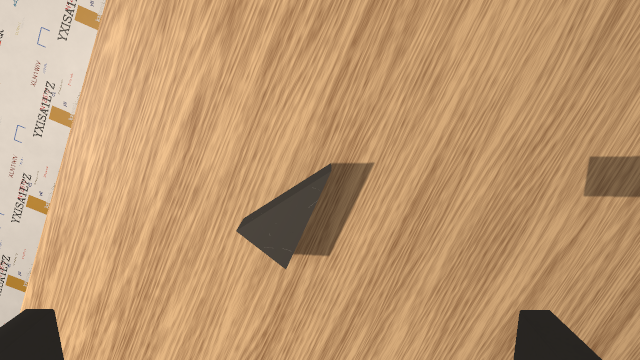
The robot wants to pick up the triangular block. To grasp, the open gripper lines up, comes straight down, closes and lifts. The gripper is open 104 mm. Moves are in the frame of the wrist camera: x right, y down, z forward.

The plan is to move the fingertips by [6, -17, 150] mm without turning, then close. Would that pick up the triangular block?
No.

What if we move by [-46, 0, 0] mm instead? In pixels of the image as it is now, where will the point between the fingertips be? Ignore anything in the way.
[84, 351]

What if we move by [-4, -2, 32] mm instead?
[283, 299]

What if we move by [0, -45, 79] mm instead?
[301, 166]

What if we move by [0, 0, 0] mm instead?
[285, 353]

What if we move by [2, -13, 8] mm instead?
[296, 285]
